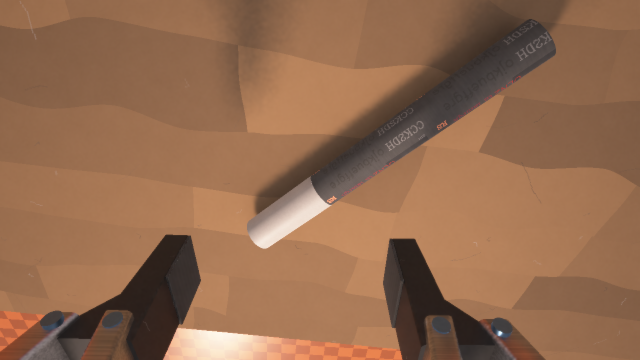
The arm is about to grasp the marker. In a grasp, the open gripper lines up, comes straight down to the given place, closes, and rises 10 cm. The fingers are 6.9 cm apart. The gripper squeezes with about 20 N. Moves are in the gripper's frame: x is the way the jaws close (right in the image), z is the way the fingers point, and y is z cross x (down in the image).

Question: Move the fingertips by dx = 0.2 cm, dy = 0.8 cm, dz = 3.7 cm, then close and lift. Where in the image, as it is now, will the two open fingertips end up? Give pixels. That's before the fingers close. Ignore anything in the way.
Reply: [228, 215] and [374, 218]

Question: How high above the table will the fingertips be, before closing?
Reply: 0.9 cm

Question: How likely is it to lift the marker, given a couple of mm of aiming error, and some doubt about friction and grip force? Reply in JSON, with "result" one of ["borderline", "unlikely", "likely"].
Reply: {"result": "borderline"}

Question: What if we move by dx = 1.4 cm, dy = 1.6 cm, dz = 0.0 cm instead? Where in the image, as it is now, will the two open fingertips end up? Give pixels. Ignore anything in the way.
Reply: [240, 290] and [418, 292]

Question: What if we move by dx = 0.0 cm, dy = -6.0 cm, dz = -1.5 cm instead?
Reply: [132, 113] and [424, 118]
